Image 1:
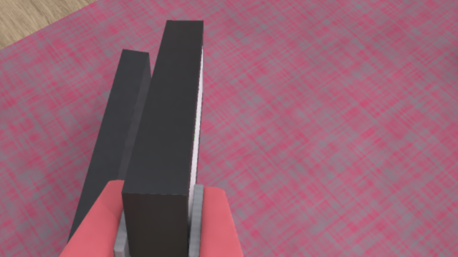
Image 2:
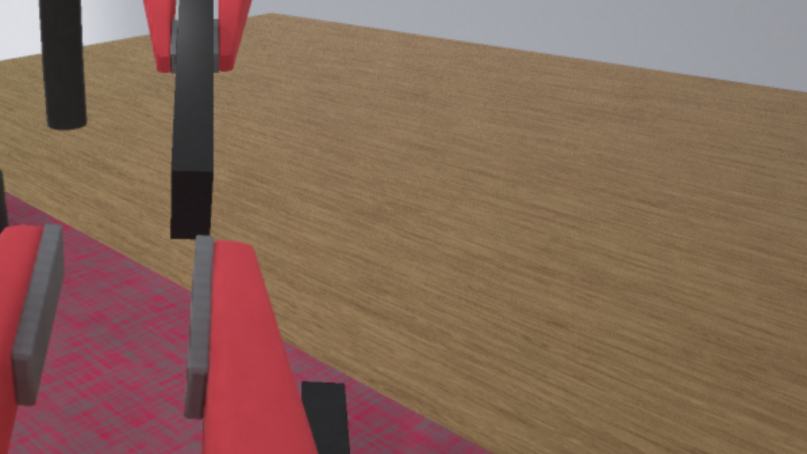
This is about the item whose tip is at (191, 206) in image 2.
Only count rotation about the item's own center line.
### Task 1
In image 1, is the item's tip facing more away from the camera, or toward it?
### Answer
Away
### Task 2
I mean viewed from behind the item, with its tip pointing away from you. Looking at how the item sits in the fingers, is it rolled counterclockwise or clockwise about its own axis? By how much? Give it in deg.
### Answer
Counterclockwise, 3.2°
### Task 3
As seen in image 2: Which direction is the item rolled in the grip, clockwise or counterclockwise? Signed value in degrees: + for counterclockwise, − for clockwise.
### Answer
-3.2
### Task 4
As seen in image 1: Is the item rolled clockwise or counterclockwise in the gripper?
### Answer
Counterclockwise
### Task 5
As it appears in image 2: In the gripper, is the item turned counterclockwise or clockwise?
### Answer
Clockwise
